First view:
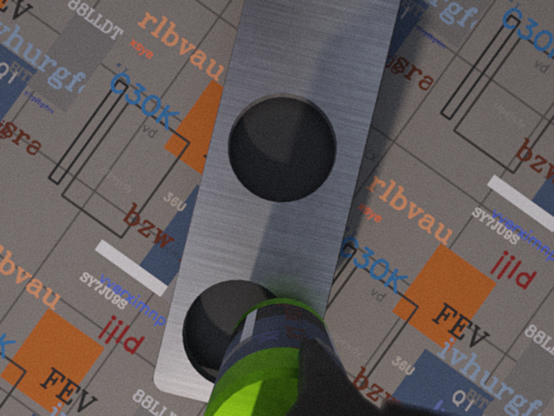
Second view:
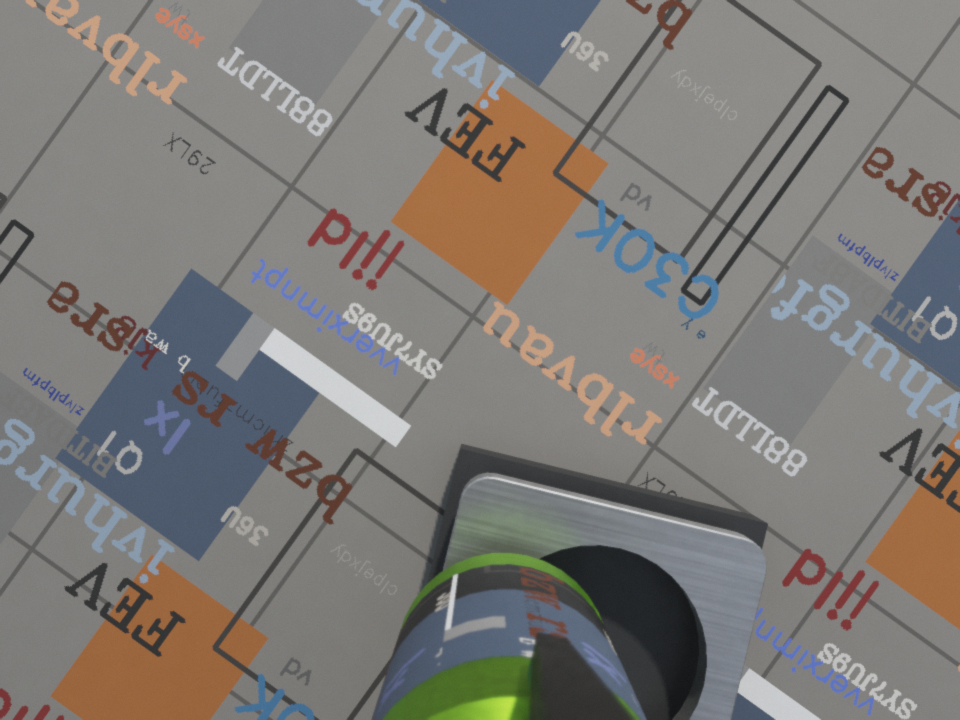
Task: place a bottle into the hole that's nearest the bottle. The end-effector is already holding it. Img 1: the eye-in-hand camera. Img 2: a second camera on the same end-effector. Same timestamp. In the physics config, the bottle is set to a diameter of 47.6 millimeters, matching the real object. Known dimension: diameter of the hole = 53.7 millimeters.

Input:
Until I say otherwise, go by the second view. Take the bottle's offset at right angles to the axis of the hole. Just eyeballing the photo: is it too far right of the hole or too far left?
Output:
It's too far left.

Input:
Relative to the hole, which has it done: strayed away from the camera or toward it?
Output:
toward

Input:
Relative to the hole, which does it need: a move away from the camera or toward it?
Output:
away

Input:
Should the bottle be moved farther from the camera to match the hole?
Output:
Yes
